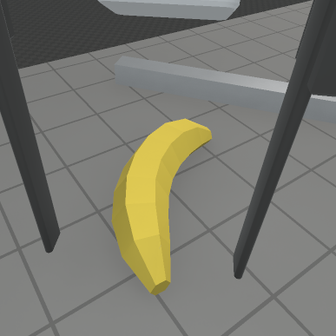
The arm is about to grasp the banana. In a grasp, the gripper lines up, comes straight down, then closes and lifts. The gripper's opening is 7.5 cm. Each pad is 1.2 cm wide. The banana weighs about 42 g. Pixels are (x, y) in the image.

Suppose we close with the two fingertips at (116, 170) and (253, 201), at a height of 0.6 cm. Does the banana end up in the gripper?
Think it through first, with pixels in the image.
Way in: clear.
The fingers overlap it by 1.8 cm from their tips.
Width at the pads: 2.7 cm
Once gripped, the pads press on it head-on.
Weight: about 42 g
Center of mass: (157, 177), 0.6 cm horizontally from the middle of where it's gripped
The pads can hold that.
Answer: Yes.
